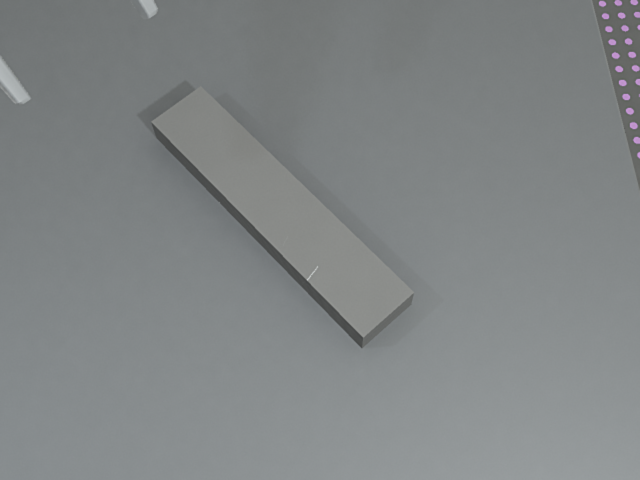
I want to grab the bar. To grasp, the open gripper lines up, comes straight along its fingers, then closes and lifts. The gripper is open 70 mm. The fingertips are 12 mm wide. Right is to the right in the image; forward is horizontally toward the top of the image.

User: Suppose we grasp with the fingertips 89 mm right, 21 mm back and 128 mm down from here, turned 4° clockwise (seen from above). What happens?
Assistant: It's held firmly, and lifts cleanly.
